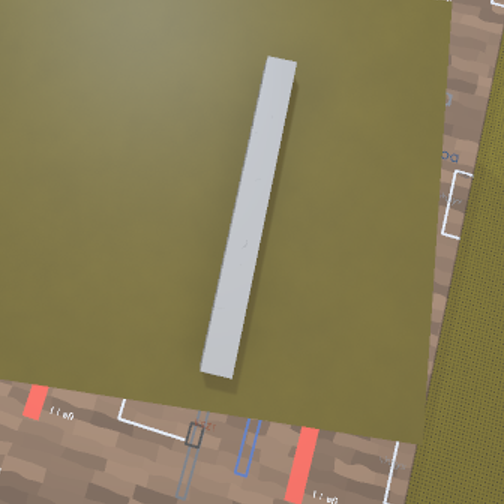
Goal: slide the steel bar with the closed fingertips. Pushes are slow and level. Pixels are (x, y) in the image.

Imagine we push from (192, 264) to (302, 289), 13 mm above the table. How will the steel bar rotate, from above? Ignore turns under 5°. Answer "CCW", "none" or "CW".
CCW
